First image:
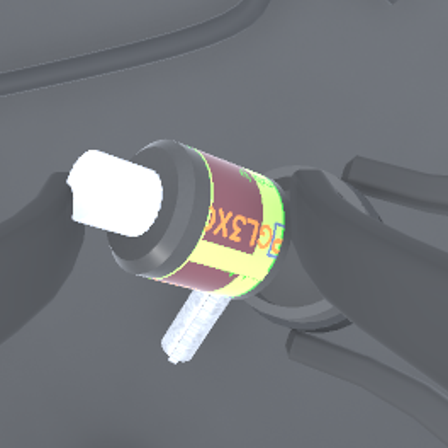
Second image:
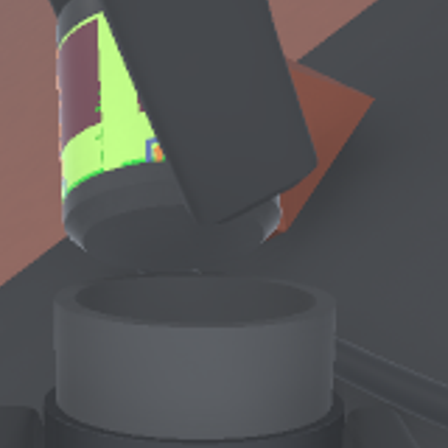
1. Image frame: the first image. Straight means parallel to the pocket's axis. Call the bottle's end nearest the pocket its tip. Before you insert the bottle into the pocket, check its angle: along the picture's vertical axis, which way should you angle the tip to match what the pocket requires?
Up
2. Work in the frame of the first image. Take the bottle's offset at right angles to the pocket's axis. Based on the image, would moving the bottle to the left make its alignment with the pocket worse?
Yes
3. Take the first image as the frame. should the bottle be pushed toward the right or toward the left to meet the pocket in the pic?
toward the right
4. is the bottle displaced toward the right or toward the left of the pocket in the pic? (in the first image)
toward the left
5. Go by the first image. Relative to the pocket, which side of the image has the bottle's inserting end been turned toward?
Right
